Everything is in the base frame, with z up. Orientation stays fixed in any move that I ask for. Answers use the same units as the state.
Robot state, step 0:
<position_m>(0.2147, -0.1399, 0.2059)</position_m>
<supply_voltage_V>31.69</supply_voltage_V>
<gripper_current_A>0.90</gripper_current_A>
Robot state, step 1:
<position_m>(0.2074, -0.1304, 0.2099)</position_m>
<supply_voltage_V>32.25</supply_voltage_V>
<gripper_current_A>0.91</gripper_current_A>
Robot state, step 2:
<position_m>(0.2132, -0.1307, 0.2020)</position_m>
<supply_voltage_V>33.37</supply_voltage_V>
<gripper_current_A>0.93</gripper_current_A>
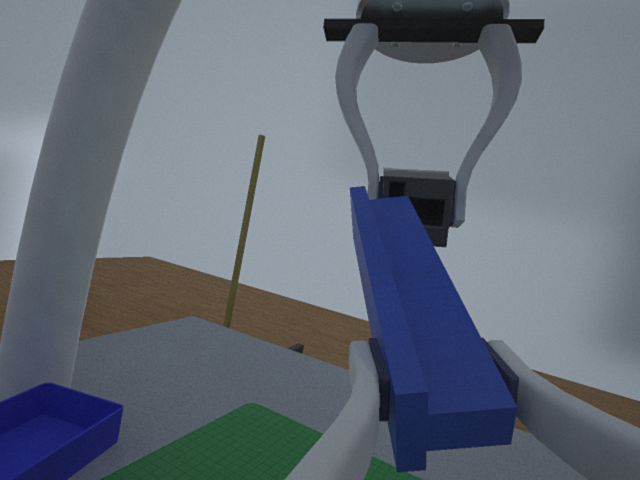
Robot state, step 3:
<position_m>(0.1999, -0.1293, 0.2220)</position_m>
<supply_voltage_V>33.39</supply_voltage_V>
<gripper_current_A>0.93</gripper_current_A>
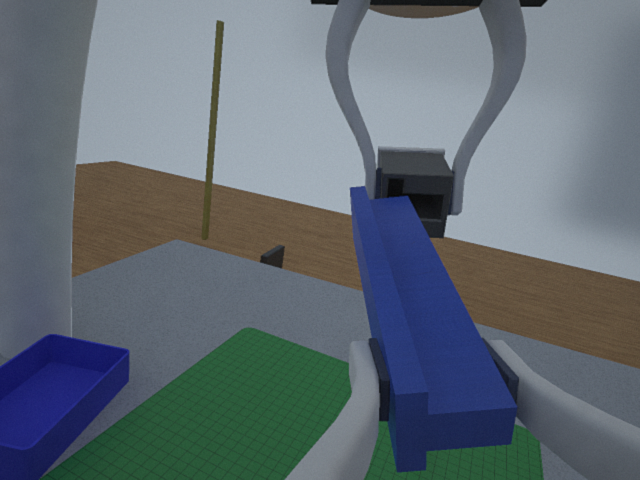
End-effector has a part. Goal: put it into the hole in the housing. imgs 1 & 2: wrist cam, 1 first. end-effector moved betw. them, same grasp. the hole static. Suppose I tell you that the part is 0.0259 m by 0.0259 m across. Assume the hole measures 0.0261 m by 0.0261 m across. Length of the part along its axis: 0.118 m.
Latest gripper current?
0.93 A
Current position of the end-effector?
(0.1999, -0.1293, 0.2220)
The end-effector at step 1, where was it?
(0.2074, -0.1304, 0.2099)
